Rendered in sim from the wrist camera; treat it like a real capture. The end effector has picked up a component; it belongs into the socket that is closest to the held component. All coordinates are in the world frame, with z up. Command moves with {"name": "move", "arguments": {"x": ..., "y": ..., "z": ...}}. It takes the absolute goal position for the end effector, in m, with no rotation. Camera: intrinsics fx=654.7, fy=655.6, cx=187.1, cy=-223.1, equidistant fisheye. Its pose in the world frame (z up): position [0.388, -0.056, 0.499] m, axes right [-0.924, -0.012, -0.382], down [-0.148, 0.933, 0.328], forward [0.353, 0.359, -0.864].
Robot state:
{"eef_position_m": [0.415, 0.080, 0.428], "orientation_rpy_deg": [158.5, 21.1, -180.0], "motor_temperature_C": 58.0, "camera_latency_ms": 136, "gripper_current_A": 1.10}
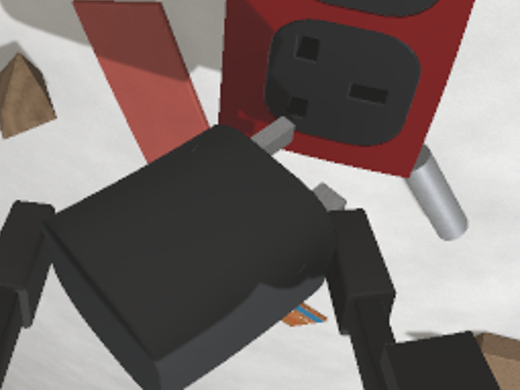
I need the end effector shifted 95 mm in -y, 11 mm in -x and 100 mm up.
{"name": "move", "arguments": {"x": 0.404, "y": -0.015, "z": 0.528}}

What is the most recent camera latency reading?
136 ms
